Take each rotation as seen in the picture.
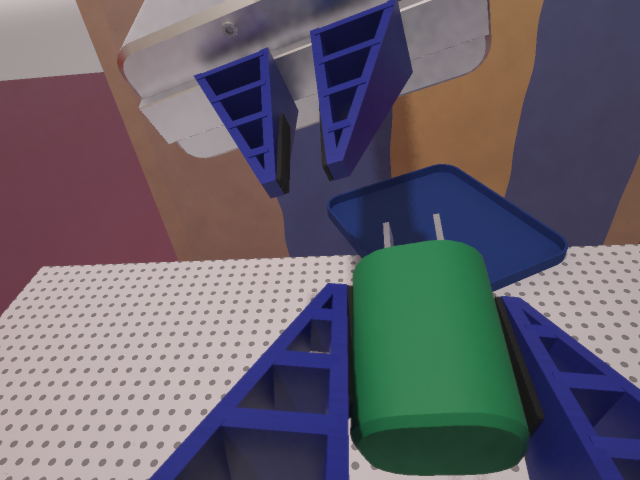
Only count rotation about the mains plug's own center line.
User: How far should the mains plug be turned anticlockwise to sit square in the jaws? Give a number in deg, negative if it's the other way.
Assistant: -19.5
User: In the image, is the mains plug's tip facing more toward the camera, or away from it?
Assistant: away
